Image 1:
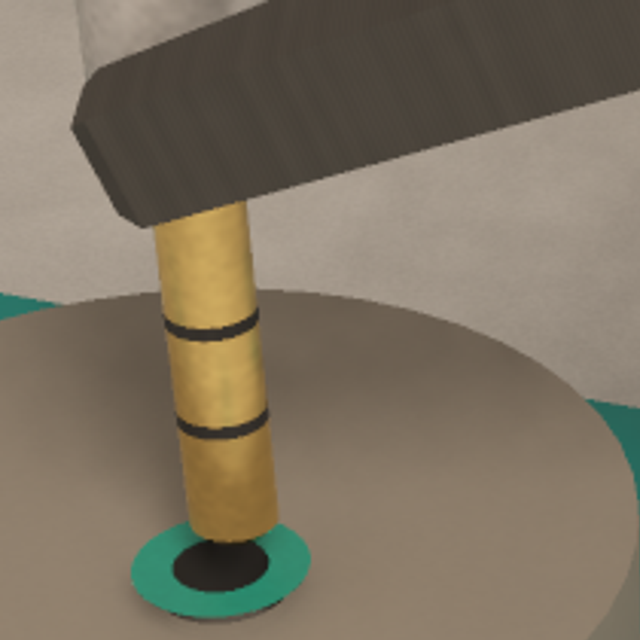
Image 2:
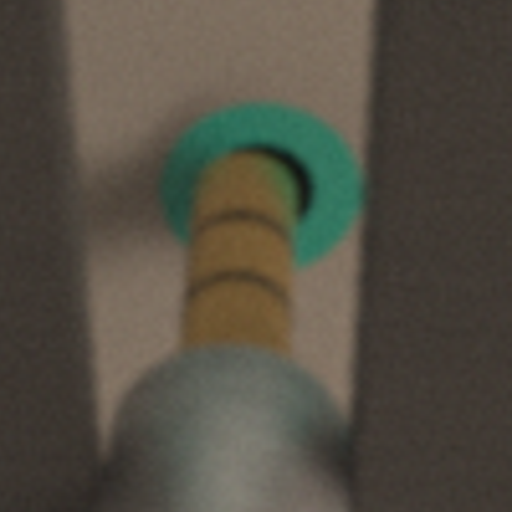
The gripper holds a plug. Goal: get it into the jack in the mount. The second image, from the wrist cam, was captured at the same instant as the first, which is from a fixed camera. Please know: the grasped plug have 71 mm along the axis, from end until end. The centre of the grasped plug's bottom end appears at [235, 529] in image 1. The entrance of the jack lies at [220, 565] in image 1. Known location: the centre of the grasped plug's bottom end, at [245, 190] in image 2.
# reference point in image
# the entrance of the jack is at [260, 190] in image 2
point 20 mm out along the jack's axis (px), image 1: [189, 317]
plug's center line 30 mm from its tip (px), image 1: [190, 133]
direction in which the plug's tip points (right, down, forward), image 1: [0.03, 0.79, 0.61]
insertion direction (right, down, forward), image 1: [0.03, 0.76, 0.65]
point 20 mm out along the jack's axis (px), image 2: [266, 346]
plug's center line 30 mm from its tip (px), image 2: [228, 445]
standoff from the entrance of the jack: 2.3 mm
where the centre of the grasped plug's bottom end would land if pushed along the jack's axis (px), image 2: [244, 174]
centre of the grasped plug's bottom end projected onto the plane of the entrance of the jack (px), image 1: [239, 557]
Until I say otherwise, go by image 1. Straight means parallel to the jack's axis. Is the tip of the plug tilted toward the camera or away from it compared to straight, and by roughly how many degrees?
Toward the camera, 2°
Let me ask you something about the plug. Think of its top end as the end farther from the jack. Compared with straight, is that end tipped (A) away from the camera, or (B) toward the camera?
A
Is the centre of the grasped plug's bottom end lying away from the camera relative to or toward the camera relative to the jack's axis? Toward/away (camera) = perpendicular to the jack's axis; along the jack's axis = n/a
away
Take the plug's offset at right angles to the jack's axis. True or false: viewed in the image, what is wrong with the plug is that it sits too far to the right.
True
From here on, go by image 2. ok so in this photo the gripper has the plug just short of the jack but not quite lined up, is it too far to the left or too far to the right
too far to the left
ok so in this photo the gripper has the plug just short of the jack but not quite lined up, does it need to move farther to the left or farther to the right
farther to the right
